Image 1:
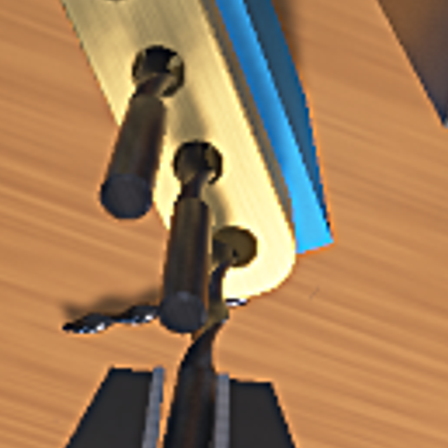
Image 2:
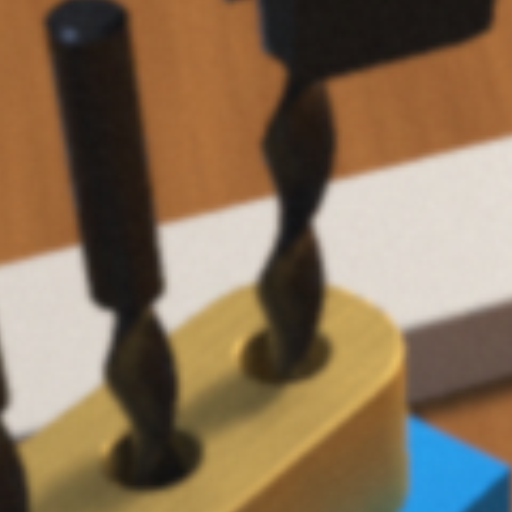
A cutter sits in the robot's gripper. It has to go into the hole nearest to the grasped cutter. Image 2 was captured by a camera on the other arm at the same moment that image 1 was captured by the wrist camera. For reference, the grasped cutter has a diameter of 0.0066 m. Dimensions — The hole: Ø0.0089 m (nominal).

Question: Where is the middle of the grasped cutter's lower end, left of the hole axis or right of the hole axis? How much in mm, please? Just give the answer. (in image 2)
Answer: right, 0.2 mm
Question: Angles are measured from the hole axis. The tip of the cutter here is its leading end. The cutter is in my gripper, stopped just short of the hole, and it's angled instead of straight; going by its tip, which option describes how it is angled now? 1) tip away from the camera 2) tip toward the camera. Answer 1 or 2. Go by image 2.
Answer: 1
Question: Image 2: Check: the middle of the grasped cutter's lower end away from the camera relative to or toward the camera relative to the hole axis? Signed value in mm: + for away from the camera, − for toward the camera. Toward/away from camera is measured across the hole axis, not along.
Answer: -2.2
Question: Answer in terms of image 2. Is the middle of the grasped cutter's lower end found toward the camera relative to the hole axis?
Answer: yes
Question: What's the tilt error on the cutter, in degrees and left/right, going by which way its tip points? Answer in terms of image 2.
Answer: 6° left
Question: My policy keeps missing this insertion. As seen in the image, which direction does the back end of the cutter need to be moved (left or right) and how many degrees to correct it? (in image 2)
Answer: Left, 6 degrees
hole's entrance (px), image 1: (233,247)
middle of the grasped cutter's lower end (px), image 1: (221,248)
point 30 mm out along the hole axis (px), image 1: (231,345)
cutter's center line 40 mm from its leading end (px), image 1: (193,407)
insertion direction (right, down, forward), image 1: [0.03, -0.46, 0.89]
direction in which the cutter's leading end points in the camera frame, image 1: [0.12, -0.53, 0.84]
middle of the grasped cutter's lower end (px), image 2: (286,354)
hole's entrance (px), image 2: (283,352)
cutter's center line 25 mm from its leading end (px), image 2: (298,140)
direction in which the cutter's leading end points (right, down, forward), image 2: [-0.12, 0.71, 0.69]
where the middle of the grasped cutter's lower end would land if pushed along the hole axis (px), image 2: (287,367)
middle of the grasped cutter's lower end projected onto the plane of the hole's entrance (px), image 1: (222,244)
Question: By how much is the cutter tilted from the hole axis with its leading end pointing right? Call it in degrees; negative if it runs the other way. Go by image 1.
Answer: 5
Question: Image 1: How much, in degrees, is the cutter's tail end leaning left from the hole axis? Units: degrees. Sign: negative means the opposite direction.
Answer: 5
